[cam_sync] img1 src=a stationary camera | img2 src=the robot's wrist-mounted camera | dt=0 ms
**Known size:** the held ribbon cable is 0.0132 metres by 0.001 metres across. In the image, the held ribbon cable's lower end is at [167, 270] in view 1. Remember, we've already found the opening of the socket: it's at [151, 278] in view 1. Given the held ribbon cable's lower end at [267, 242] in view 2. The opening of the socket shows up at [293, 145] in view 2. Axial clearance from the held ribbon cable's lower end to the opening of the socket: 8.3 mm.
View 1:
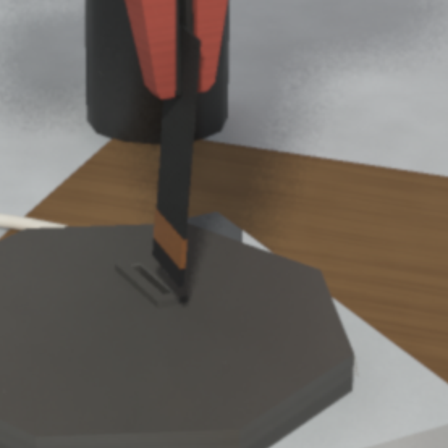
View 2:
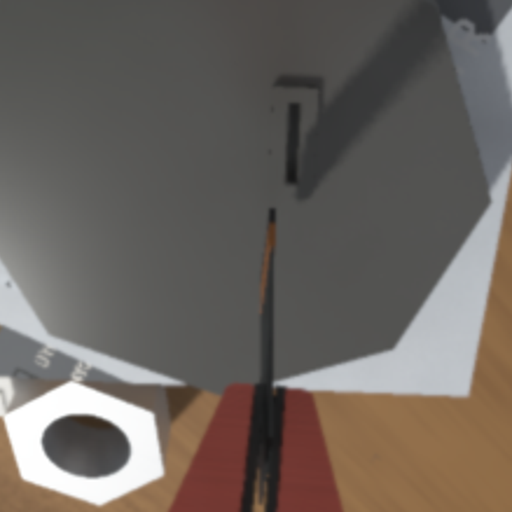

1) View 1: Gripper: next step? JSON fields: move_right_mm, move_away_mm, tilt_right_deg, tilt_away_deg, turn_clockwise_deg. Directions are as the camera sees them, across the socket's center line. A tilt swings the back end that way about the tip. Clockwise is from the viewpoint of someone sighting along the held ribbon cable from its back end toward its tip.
{"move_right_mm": -3.1, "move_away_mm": 13.3, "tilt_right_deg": -3, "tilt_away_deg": 3, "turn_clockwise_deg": -5}
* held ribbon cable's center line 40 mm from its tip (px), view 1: [181, 77]
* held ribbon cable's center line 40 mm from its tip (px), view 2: [265, 418]
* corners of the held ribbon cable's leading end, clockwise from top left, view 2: [269, 208], [275, 208], [266, 274], [260, 274]
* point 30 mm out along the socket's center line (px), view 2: [289, 246]
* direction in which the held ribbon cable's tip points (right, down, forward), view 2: [-0.02, -0.69, 0.72]
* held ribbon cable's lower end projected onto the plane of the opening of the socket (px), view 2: [269, 215]
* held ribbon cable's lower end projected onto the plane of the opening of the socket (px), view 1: [167, 309]
